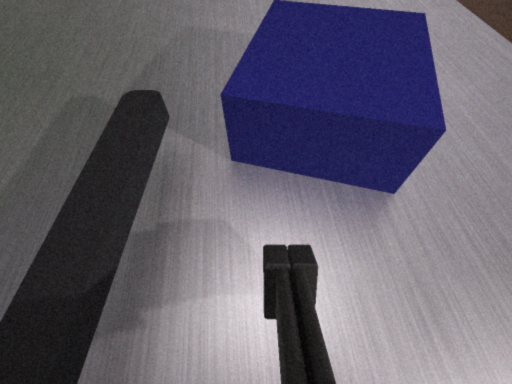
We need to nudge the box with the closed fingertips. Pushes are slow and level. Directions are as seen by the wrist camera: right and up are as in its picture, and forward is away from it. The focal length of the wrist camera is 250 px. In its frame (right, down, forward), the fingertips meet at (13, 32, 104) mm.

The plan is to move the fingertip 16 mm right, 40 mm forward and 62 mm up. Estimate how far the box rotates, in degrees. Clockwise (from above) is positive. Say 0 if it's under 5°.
0

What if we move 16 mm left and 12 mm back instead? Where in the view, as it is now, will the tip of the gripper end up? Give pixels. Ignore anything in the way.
(245, 279)

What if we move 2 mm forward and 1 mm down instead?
(285, 271)

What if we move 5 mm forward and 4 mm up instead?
(285, 256)

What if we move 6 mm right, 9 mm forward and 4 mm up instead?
(297, 254)
